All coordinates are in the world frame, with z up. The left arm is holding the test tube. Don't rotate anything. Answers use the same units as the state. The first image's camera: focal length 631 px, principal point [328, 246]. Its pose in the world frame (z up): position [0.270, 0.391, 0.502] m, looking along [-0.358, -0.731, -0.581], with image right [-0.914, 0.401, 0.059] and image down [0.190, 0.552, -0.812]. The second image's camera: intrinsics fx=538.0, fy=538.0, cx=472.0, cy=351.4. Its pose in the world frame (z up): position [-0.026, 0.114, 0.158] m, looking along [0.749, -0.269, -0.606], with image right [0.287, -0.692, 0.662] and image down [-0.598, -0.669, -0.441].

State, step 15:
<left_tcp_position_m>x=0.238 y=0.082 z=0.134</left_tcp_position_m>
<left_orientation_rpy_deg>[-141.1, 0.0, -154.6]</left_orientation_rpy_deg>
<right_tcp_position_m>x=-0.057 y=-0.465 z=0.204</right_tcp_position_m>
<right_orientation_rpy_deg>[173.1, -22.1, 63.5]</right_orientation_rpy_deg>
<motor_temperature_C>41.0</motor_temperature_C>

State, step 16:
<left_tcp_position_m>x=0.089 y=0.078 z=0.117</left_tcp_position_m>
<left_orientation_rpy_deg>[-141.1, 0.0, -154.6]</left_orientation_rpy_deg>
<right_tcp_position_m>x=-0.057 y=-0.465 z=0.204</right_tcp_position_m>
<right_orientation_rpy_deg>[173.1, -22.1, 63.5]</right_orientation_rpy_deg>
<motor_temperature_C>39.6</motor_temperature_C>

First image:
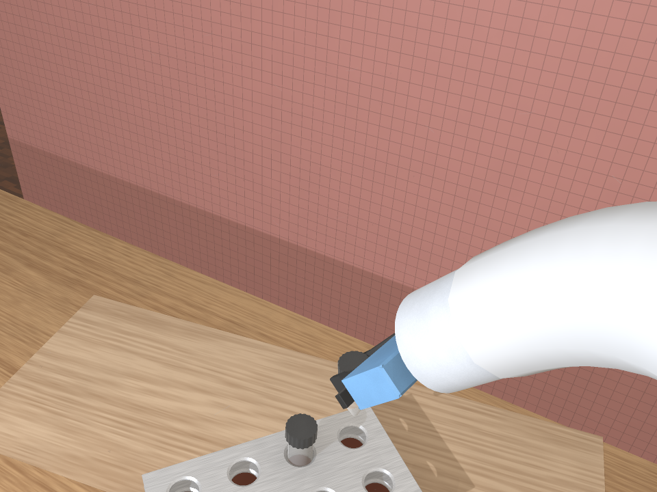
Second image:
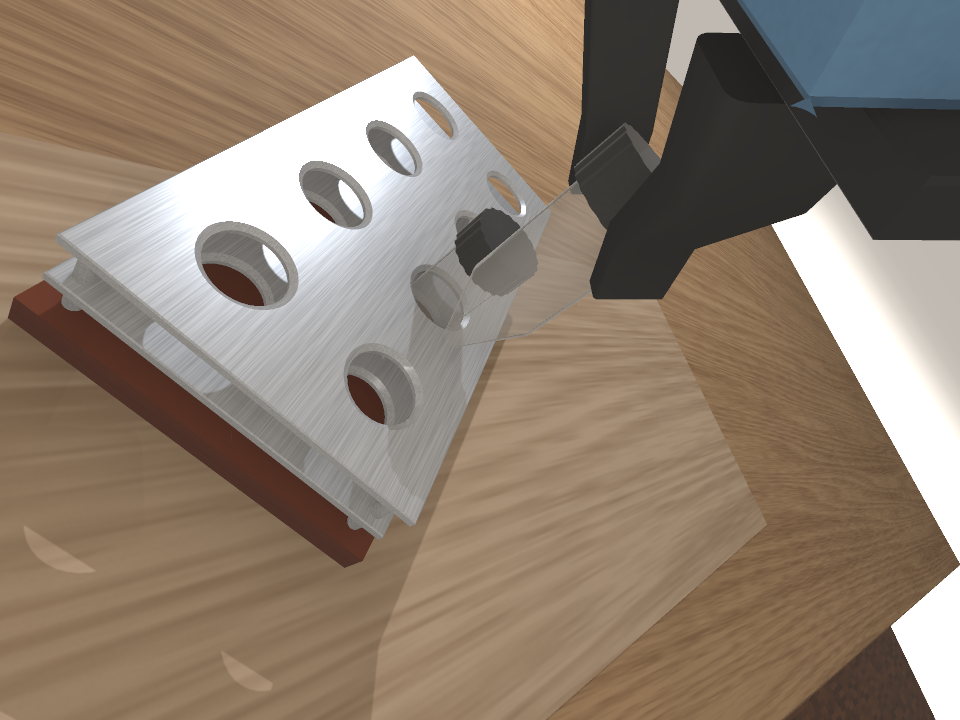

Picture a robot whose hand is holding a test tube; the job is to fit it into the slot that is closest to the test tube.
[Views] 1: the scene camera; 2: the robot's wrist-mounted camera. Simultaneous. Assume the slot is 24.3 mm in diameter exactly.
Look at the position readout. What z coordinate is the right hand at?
0.204 m
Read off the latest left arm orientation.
[-141.1, 0.0, -154.6]
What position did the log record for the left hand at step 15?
x=0.238 y=0.082 z=0.134
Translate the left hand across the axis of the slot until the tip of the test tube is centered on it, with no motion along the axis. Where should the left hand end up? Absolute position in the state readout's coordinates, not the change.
x=0.088 y=0.078 z=0.117
